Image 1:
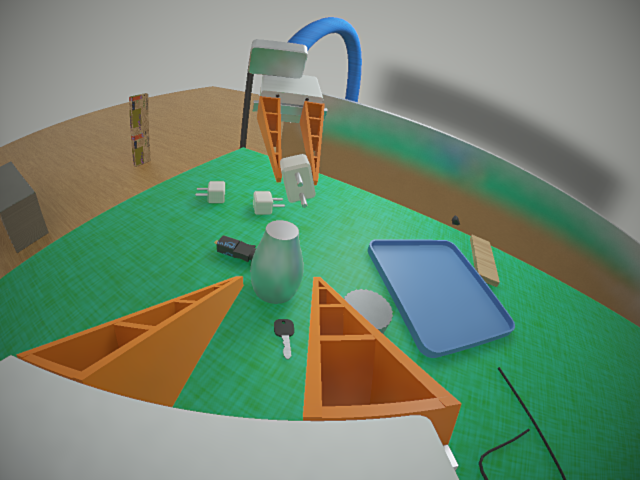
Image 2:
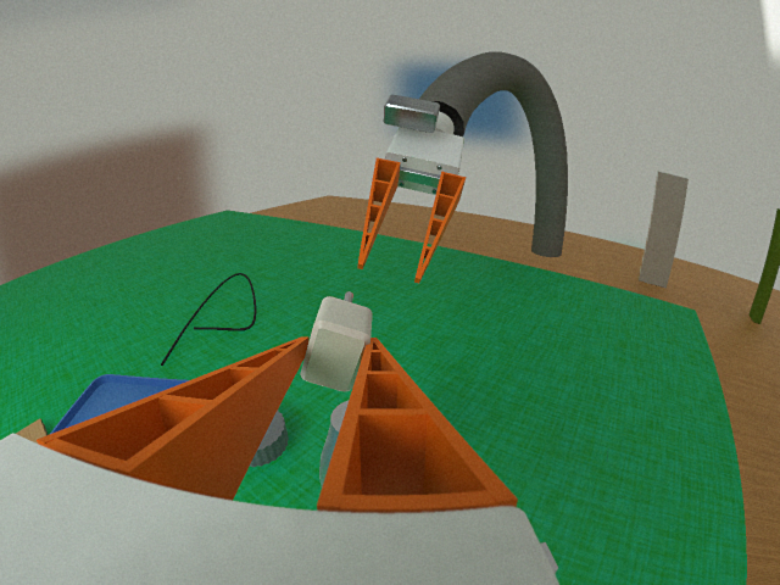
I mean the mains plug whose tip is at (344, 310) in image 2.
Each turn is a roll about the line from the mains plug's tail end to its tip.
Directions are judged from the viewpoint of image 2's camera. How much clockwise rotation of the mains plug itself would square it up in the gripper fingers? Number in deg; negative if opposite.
-19
